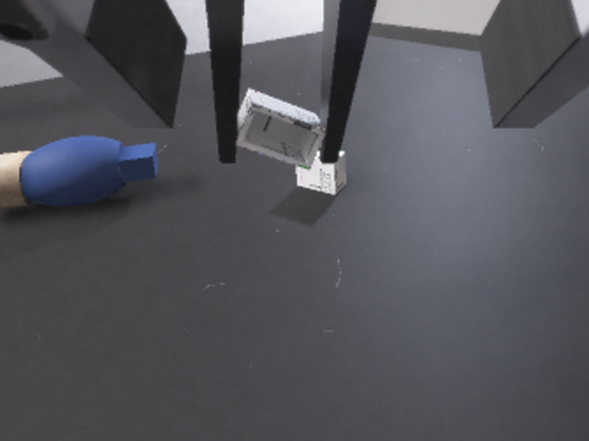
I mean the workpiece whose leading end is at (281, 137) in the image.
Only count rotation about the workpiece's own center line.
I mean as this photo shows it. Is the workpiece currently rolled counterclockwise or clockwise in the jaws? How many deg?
Clockwise, 19 degrees
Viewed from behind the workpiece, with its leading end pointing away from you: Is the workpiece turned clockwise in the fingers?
No
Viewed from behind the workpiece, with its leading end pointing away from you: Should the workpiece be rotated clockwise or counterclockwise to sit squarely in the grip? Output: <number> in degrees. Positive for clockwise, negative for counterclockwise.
19
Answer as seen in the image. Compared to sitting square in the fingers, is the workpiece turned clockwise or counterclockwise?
Clockwise
